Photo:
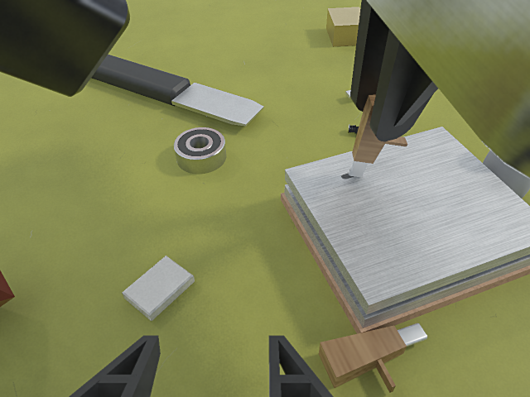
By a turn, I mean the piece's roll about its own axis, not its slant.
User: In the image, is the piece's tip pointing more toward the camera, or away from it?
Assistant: Away
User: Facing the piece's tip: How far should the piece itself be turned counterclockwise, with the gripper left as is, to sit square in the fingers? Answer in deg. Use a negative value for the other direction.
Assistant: -22
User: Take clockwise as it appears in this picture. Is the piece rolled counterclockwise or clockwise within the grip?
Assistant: Clockwise
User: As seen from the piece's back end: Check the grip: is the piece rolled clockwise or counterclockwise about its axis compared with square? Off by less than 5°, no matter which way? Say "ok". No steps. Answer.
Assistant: Clockwise
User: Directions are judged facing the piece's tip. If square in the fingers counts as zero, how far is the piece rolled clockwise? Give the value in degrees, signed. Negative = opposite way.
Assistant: -22
